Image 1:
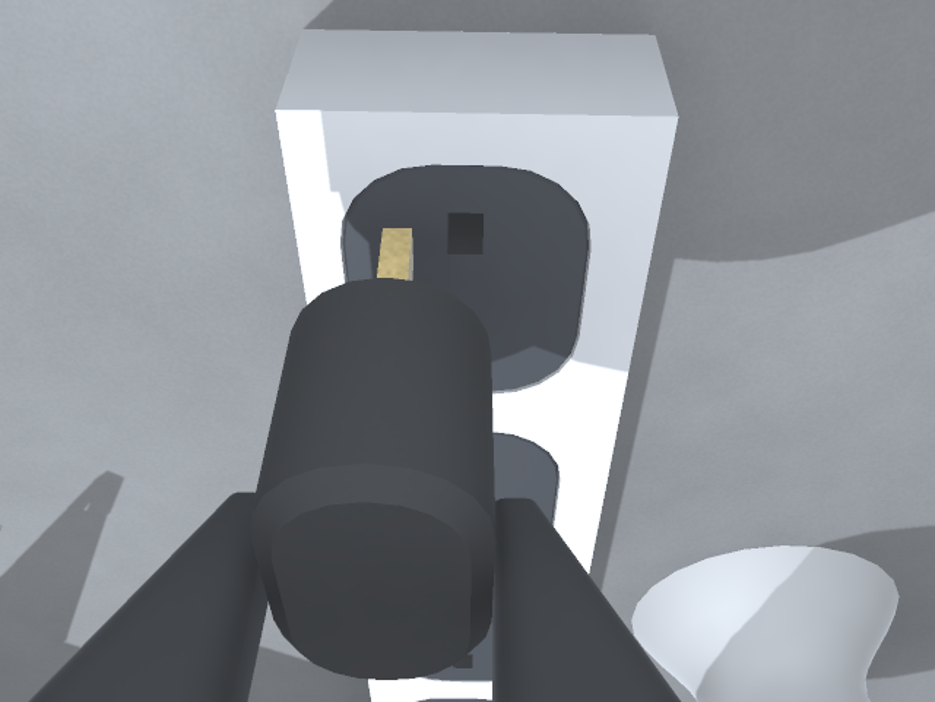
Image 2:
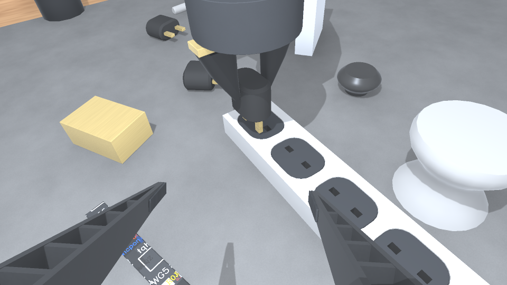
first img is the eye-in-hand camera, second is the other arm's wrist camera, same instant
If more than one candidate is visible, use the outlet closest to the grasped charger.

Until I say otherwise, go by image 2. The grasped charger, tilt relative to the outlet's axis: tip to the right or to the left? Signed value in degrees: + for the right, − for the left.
0
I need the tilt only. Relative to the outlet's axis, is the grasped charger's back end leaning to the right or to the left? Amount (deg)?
0 degrees
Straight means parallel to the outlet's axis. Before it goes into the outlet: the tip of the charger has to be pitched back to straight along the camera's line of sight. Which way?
Away from the lens
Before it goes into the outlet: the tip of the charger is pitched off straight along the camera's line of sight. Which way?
Toward the lens
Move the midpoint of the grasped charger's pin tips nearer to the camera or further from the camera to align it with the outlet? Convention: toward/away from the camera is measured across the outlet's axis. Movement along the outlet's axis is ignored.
further
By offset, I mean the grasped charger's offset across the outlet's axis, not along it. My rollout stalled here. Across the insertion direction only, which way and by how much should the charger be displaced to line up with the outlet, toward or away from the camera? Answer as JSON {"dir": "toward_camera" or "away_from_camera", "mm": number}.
{"dir": "away_from_camera", "mm": 5.5}
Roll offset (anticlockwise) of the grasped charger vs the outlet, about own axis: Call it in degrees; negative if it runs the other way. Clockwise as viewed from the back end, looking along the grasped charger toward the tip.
0
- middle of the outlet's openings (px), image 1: (465, 293)
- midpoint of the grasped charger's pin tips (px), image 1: (402, 304)
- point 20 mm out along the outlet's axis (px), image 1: (461, 391)
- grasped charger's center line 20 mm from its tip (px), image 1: (393, 402)
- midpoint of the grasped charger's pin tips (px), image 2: (252, 124)
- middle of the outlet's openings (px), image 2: (260, 121)
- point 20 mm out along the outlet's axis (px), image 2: (259, 105)
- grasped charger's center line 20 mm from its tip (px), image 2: (251, 107)
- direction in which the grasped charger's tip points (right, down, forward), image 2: [0.05, 0.72, 0.69]
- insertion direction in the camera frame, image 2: [0.05, 0.70, 0.71]
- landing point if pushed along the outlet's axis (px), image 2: (252, 126)
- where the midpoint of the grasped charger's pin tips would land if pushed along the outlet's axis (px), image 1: (403, 295)
